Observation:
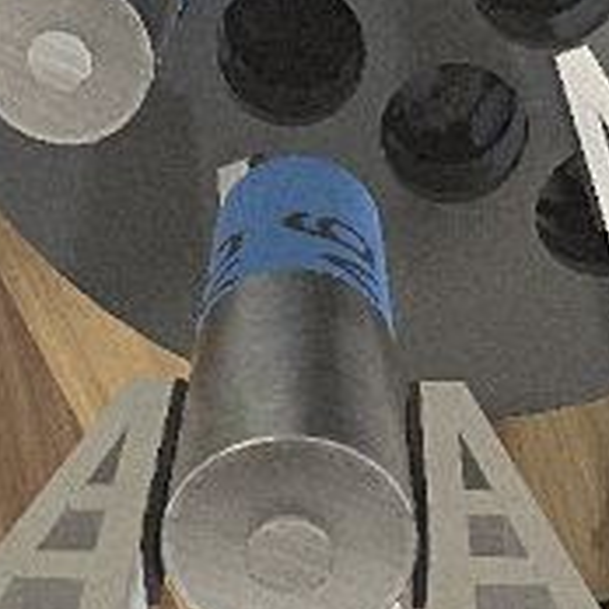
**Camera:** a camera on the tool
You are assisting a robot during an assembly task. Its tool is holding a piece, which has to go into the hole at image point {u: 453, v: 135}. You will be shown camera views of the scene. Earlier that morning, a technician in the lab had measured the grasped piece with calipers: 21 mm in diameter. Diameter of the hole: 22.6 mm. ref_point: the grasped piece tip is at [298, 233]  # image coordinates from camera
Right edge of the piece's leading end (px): [380, 226]
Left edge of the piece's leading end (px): [217, 239]
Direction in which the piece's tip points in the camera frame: [-0.03, -0.44, 0.90]
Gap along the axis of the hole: 35 mm
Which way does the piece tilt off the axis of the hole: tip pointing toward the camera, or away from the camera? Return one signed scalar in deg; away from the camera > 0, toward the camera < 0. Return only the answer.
3
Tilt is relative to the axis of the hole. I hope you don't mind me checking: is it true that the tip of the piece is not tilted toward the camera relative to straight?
Yes
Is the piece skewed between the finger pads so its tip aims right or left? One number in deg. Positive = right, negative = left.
-2
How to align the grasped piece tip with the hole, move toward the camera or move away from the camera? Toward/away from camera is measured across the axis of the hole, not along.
Away
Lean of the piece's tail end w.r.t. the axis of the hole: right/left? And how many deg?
Right, 1 degree
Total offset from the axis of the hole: 22 mm
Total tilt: 4 degrees
